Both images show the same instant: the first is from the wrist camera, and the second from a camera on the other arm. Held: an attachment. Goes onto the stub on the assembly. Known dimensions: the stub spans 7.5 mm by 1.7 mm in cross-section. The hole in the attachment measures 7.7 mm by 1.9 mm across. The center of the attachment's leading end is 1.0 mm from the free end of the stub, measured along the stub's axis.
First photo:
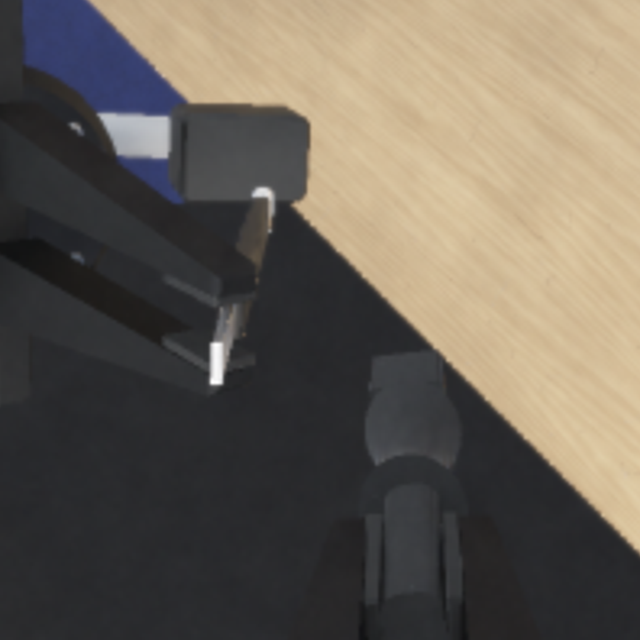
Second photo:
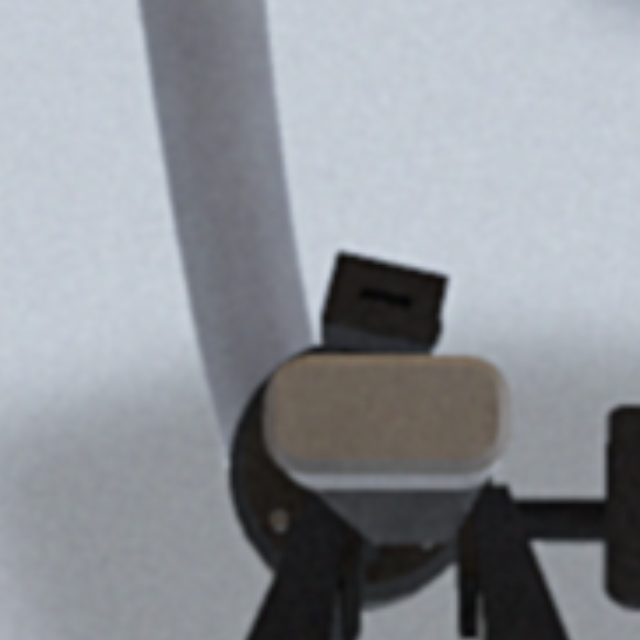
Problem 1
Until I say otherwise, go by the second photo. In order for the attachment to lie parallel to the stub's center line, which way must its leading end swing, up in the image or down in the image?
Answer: down
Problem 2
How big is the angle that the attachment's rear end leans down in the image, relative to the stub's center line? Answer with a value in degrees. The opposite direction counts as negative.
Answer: 3
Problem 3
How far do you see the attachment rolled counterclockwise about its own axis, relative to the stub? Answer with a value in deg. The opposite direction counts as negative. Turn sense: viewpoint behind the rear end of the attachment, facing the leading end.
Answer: 12
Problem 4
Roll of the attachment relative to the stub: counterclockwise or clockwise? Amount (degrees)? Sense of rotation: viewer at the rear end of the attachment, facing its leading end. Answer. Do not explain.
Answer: counterclockwise, 12 degrees
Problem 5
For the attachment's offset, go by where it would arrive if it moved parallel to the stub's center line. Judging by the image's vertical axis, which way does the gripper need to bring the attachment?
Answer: Down
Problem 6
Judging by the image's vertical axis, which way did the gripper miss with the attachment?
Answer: Up
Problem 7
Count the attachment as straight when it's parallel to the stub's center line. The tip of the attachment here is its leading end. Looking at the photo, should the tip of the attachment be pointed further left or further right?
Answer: It should be pointed further left.
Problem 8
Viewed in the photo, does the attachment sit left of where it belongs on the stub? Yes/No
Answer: Yes
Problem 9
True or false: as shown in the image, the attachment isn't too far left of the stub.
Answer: False
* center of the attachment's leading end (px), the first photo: [412, 398]
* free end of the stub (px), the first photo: [216, 364]
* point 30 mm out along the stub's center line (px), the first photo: [191, 449]
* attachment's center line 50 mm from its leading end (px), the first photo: [414, 595]
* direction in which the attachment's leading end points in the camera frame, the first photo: [-0.01, -0.34, 0.94]
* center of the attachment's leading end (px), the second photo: [385, 297]
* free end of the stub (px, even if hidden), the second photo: [412, 532]
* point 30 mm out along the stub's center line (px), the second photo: [414, 541]
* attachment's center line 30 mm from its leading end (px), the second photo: [378, 351]
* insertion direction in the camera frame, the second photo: [0.00, -0.32, -0.95]
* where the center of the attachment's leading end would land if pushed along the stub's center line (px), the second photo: [385, 295]
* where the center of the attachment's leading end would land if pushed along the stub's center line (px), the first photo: [412, 395]
